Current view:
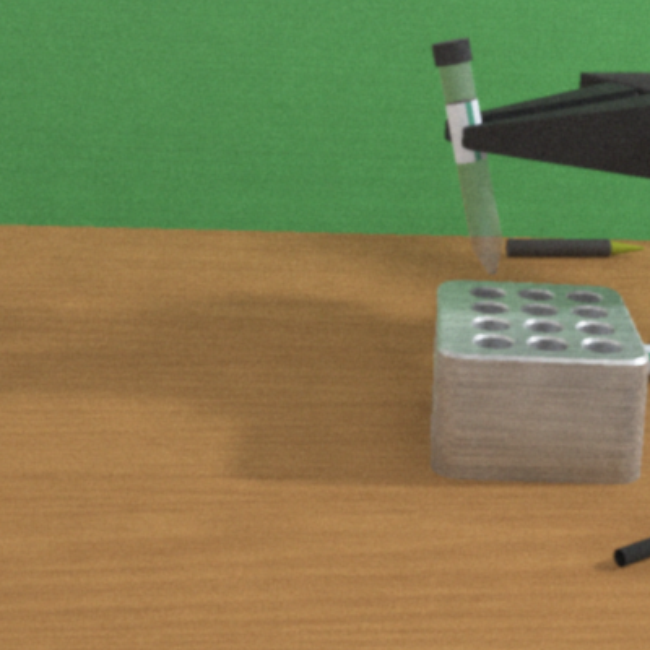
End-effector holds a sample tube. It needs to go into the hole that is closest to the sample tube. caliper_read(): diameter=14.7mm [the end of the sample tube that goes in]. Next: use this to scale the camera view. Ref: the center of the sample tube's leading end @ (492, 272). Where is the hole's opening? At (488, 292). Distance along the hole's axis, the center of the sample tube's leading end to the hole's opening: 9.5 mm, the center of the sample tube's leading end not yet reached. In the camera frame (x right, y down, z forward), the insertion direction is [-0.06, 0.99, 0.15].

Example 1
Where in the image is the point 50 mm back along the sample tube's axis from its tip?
(473, 169)
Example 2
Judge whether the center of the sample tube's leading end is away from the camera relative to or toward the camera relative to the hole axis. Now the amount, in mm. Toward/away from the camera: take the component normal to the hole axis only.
Hard to tell from this view: somewhere between 3.0 mm toward and 9.0 mm away. A closer look or another angle would help.
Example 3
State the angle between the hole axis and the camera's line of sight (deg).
73 degrees
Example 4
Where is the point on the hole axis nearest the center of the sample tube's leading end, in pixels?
(489, 273)
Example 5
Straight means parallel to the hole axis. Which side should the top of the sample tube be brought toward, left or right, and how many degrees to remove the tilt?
Right, 13°
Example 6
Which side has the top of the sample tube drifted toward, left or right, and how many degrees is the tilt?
Left, 13°
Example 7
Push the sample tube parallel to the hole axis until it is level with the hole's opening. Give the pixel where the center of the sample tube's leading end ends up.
(491, 292)
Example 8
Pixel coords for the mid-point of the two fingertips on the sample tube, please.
(454, 134)
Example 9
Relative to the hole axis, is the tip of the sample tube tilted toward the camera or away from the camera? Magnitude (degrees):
Toward, 1 degree
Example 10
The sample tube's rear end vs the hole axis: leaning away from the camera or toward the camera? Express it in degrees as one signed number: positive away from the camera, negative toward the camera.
1
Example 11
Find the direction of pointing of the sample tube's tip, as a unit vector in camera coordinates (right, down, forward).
[0.18, 0.98, 0.12]
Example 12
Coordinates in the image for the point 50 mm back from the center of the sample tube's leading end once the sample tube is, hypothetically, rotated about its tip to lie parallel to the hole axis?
(498, 168)
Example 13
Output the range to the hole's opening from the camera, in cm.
60.6 cm
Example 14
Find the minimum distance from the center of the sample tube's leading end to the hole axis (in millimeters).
1.9 mm
